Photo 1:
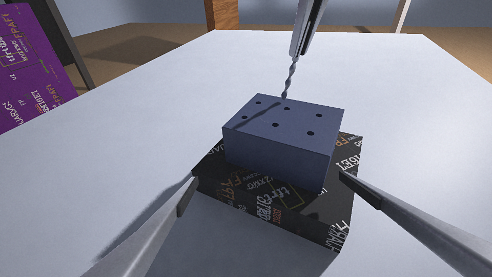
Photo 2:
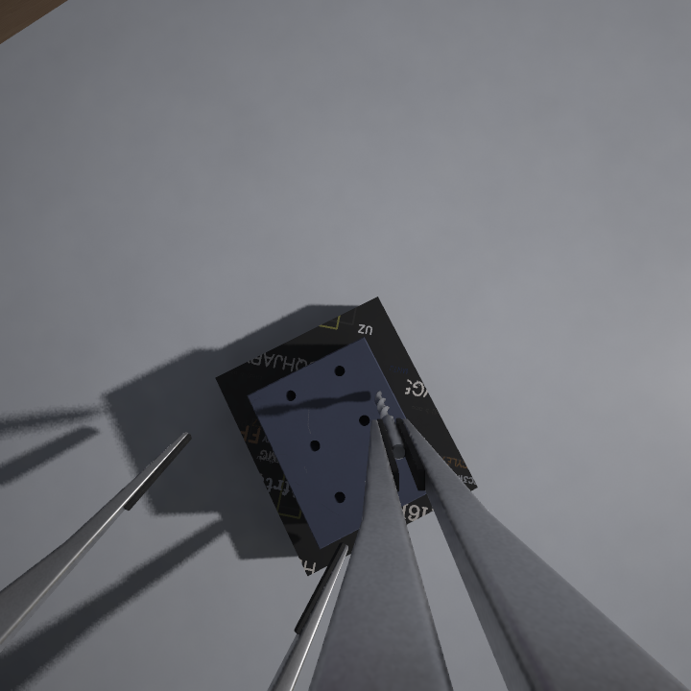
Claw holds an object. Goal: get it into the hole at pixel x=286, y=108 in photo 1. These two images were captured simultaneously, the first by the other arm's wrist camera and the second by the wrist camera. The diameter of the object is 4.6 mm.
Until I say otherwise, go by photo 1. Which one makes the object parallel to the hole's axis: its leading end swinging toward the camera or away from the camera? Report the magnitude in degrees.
Toward, 9°
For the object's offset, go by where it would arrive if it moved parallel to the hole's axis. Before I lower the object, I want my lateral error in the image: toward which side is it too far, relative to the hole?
The left.
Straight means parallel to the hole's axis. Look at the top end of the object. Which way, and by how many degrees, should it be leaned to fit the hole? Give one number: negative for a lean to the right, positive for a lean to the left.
+11°
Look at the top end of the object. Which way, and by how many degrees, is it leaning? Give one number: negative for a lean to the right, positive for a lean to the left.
-11°
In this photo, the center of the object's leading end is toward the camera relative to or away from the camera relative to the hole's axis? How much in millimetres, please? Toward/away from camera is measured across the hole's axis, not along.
Away, 12.0 mm
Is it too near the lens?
No
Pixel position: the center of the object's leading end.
(283, 98)
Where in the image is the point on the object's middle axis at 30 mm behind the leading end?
(293, 64)
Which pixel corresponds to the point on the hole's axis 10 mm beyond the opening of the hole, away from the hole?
(287, 97)
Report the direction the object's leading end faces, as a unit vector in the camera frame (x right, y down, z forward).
[-0.12, 0.68, 0.72]
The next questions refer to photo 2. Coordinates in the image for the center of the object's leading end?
(378, 395)
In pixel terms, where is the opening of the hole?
(364, 420)
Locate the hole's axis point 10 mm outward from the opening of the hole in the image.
(365, 422)
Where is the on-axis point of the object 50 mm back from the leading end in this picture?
(393, 438)
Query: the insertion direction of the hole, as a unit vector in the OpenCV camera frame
[0.02, 0.10, 0.99]
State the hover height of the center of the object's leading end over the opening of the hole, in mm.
2.5 mm
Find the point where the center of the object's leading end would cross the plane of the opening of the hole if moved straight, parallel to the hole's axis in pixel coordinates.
(378, 395)
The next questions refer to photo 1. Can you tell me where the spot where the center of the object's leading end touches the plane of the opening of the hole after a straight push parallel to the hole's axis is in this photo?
(282, 101)
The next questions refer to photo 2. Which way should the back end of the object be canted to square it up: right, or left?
It should be canted left.
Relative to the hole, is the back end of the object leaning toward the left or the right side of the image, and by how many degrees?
Toward the right side, 2 degrees
